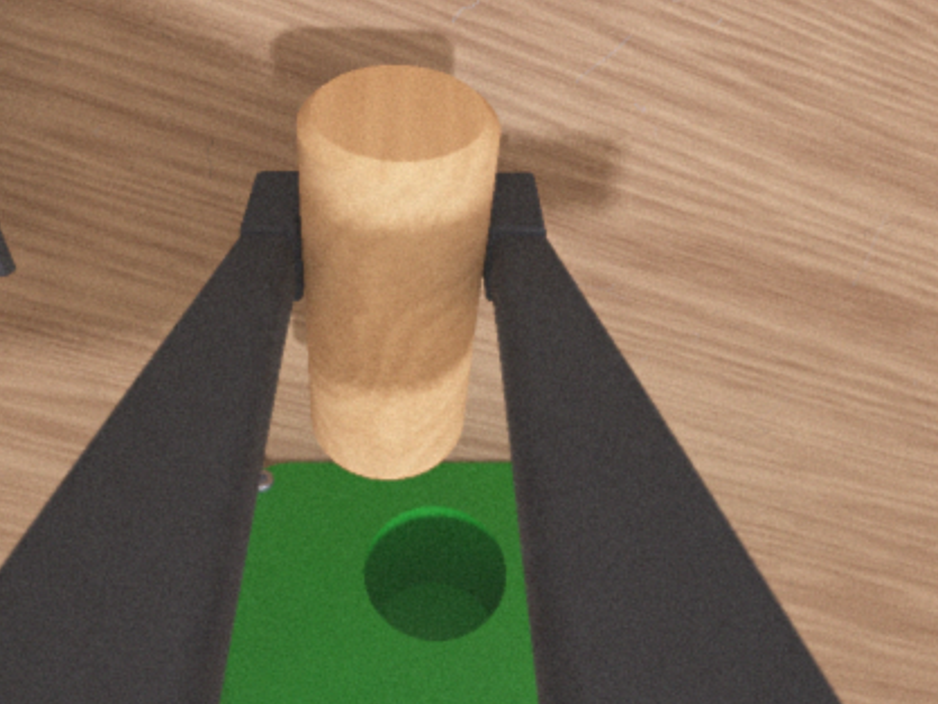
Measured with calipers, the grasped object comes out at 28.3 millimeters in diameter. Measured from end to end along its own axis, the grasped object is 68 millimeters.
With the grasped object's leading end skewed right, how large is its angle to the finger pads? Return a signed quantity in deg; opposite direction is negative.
-2
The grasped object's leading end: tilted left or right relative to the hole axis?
Left
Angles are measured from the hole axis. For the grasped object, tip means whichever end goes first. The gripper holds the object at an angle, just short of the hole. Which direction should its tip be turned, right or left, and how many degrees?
Right, 2 degrees
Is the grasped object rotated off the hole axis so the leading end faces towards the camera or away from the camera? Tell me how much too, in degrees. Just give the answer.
Away, 4°
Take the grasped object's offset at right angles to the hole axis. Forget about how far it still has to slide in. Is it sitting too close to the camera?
No
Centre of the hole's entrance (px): (435, 569)
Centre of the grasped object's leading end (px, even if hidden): (387, 417)
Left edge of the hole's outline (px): (363, 569)
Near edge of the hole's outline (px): (436, 641)
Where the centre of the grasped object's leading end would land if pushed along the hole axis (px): (390, 537)
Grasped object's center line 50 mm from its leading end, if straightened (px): (381, 196)
